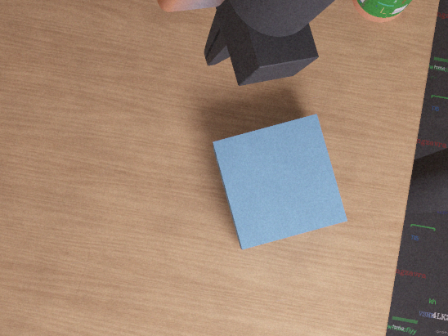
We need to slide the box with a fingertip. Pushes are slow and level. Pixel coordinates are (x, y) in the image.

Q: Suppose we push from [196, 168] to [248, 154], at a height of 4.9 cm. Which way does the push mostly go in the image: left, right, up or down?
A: right

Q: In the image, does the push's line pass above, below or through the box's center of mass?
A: Above it

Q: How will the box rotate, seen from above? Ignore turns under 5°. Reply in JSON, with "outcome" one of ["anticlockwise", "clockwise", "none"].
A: {"outcome": "clockwise"}
